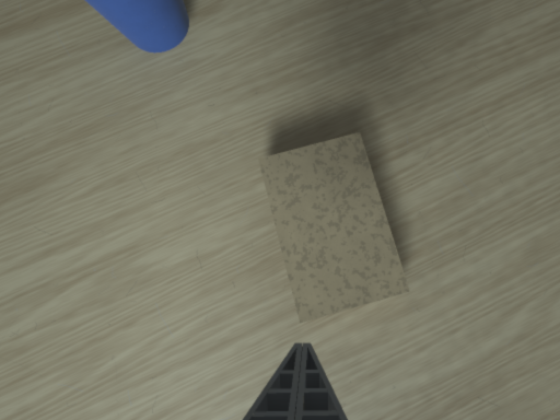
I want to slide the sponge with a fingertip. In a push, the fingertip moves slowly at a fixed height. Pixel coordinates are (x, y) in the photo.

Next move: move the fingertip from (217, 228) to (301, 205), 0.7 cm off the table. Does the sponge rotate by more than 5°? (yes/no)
yes
